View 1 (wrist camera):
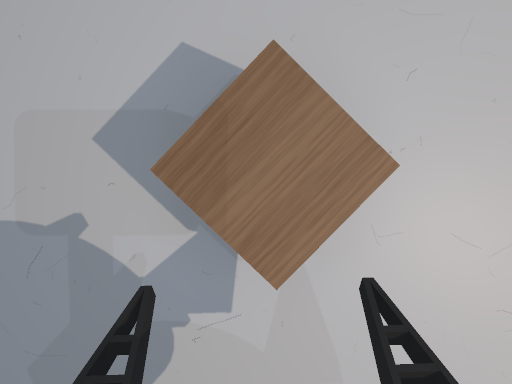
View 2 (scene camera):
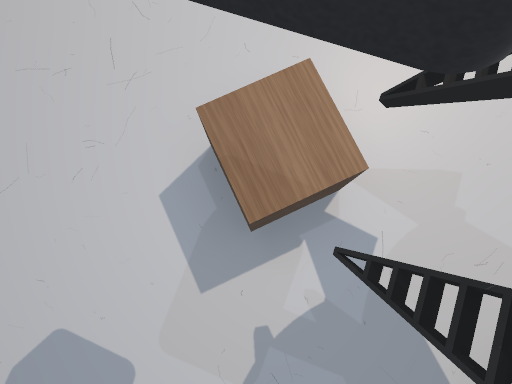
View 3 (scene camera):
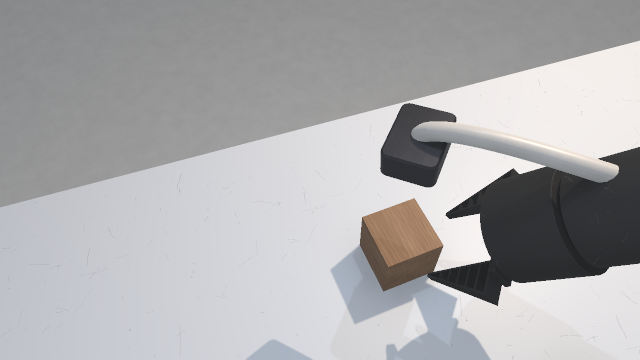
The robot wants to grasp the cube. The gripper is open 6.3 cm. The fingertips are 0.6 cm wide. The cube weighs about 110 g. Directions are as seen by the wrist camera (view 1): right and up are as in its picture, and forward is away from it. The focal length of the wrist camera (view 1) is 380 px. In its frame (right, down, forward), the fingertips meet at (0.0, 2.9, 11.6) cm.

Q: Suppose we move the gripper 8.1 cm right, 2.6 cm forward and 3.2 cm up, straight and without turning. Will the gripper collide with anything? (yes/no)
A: yes
